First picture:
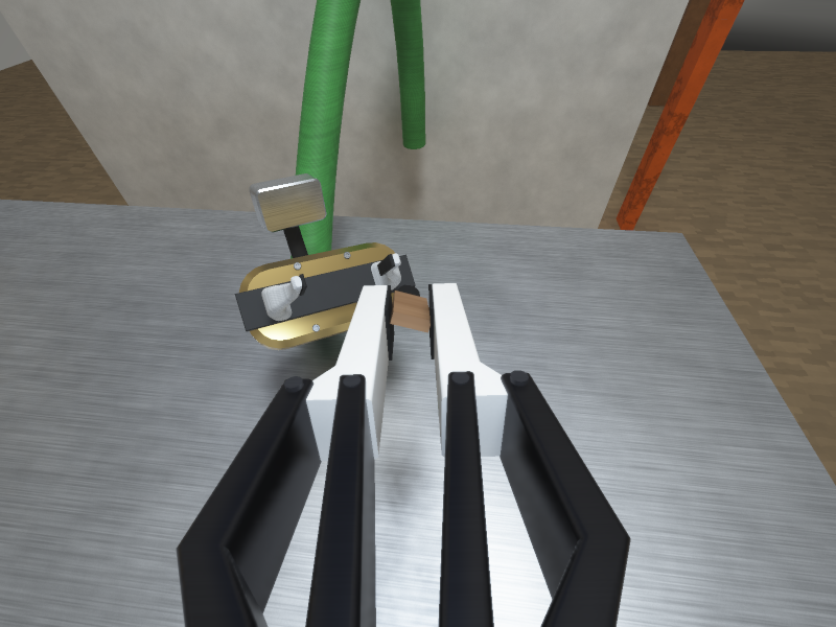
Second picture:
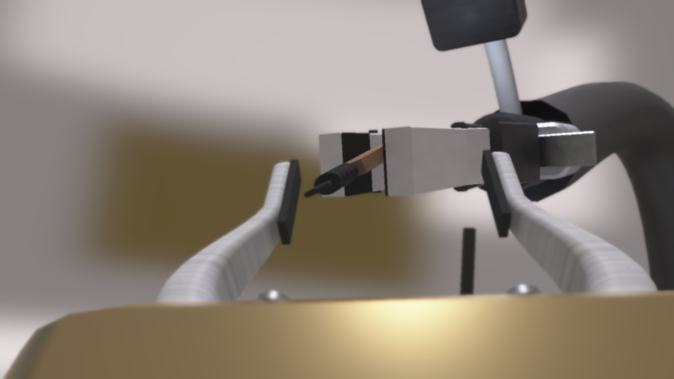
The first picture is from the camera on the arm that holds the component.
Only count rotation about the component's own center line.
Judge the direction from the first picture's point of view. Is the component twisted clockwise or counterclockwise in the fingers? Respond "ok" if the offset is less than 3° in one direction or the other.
Clockwise

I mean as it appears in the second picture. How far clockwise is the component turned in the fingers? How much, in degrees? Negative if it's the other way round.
-17

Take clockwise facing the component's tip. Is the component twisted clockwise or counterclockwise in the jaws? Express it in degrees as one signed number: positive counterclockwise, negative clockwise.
17
